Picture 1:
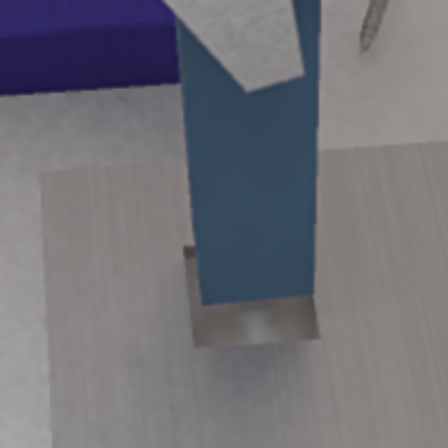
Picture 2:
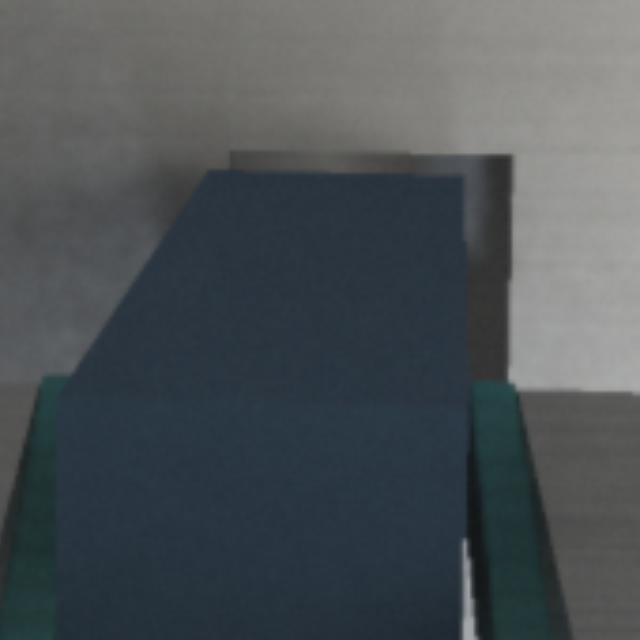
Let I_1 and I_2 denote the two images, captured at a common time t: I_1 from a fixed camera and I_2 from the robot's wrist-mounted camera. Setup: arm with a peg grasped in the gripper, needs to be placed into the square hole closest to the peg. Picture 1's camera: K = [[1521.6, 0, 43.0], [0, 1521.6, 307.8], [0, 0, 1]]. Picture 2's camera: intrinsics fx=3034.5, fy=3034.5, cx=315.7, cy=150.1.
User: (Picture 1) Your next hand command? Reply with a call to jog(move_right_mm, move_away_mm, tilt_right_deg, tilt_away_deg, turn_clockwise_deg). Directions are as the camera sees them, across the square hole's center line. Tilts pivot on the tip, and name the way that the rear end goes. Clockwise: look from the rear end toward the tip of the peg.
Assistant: jog(0.1, -2.2, 3, -2, 0)
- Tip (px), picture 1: (251, 256)
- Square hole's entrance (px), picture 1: (249, 291)
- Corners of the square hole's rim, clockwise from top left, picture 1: (182, 245), (303, 236), (320, 339), (193, 348)
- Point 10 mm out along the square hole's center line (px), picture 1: (252, 249)
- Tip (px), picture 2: (334, 299)
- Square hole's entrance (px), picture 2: (369, 293)
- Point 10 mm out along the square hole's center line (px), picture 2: (373, 313)
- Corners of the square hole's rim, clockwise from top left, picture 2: (230, 150), (513, 155), (507, 436), (226, 431)
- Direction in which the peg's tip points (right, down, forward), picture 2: [0.05, -0.12, 0.99]
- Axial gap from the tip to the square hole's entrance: 5 mm
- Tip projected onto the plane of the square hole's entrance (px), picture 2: (333, 289)
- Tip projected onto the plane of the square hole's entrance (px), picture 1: (249, 278)
